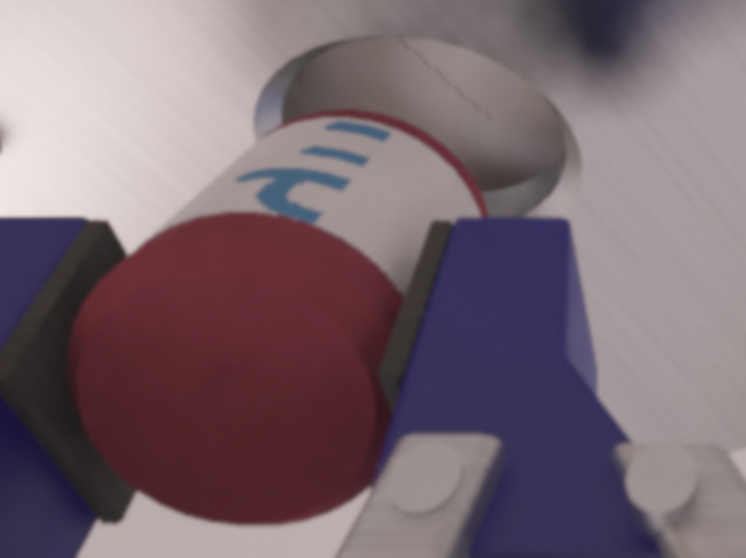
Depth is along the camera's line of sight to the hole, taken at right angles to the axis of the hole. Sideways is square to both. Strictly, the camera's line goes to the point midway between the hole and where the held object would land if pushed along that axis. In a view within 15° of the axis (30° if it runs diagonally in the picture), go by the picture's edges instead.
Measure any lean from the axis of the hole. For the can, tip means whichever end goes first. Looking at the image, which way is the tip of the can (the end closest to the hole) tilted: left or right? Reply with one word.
right
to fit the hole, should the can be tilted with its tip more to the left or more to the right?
left
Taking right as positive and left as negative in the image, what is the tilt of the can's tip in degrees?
8.9°
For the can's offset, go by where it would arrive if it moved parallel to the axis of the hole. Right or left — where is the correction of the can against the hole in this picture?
Right
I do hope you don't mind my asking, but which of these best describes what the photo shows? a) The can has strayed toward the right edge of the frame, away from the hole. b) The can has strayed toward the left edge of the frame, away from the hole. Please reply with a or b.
b
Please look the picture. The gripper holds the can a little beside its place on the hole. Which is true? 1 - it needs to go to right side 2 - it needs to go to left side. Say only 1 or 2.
1
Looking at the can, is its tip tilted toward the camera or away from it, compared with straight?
away
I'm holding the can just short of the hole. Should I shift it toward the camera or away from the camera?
I should shift it toward the camera.
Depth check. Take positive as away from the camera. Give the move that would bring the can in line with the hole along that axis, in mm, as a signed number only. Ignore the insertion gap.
-5
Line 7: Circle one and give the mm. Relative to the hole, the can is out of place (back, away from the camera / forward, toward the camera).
Back, away from the camera, 5 mm
